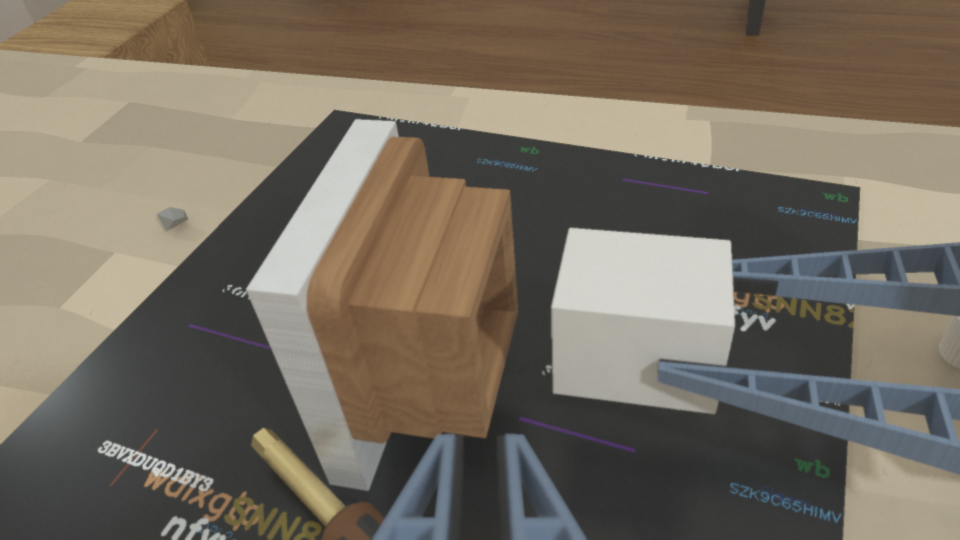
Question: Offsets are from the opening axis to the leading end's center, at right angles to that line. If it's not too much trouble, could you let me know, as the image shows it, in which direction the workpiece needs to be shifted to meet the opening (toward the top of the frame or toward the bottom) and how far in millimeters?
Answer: Toward the bottom of the frame, 3.8 mm
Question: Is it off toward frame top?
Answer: Yes
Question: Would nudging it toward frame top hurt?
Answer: Yes
